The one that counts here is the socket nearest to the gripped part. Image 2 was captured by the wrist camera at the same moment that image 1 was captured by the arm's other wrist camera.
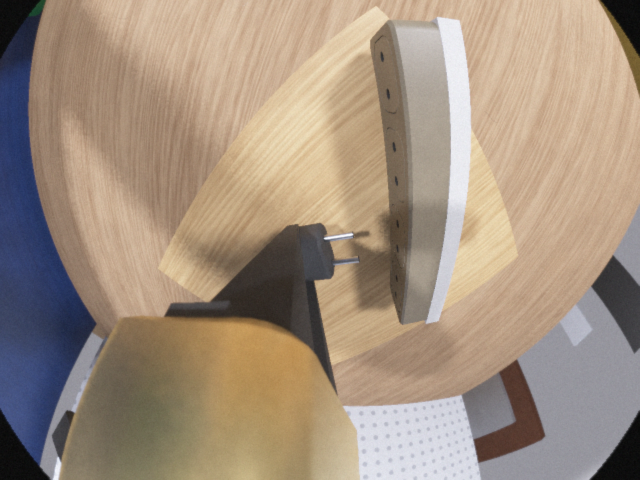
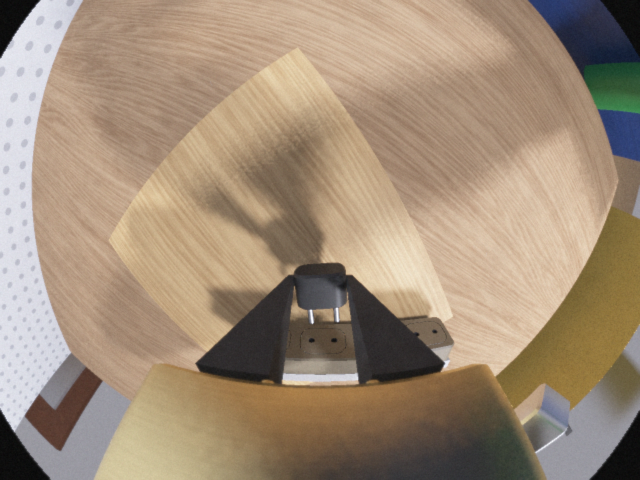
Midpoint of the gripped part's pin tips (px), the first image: (356, 247)
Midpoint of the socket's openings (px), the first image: (397, 236)
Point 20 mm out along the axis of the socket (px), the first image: (366, 241)
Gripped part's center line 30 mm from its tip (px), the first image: (309, 253)
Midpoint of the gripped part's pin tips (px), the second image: (324, 321)
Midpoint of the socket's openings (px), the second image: (323, 340)
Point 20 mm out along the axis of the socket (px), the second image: (323, 323)
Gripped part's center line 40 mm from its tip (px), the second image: (319, 273)
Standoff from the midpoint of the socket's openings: 26.7 mm
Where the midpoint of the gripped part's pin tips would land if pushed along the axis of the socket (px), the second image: (323, 344)
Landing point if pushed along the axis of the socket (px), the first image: (399, 239)

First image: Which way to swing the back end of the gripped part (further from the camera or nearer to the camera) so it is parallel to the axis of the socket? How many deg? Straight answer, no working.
Nearer, 8.8°

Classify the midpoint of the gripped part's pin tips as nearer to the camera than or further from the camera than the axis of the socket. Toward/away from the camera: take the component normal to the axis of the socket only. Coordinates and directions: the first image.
Nearer

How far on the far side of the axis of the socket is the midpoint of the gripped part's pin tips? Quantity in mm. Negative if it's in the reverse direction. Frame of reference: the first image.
-4.1

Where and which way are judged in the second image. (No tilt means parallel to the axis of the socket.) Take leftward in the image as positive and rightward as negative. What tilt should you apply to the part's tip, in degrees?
5.0°

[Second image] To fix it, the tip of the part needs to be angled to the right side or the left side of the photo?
It needs to be angled to the left side.

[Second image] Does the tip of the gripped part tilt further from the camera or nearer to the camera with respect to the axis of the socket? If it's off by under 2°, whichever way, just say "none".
Nearer
